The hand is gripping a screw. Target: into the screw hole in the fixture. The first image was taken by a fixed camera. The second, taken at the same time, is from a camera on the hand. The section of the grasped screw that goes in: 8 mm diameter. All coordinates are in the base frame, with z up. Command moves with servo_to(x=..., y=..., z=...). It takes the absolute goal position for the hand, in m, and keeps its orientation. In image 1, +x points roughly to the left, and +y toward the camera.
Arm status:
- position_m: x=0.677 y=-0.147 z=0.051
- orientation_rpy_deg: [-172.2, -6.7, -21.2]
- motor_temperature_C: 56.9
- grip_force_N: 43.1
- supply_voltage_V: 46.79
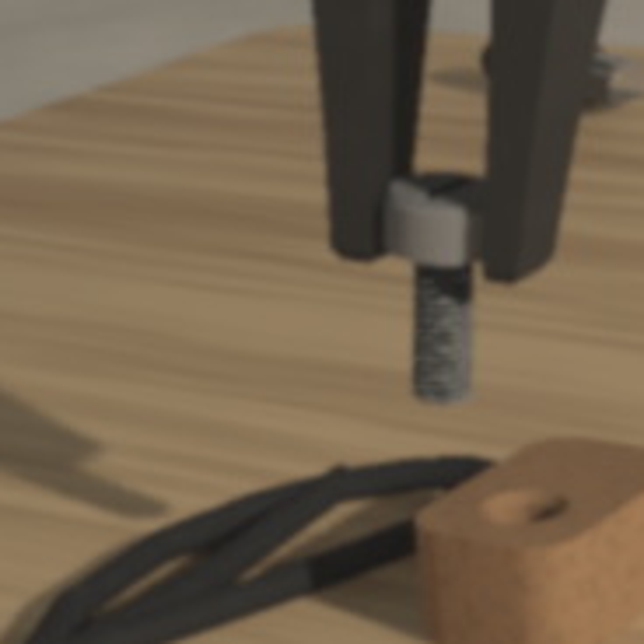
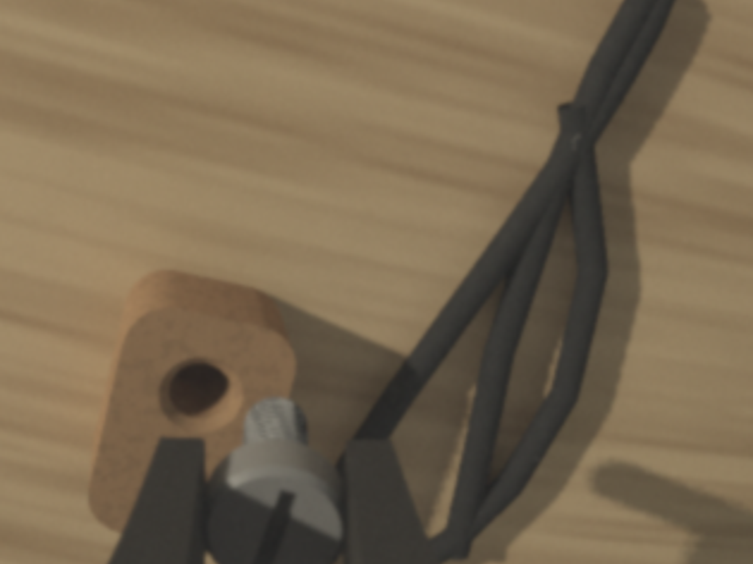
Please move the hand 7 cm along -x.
servo_to(x=0.607, y=-0.147, z=0.051)
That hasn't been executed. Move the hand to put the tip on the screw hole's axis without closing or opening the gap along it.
servo_to(x=0.668, y=-0.147, z=0.051)
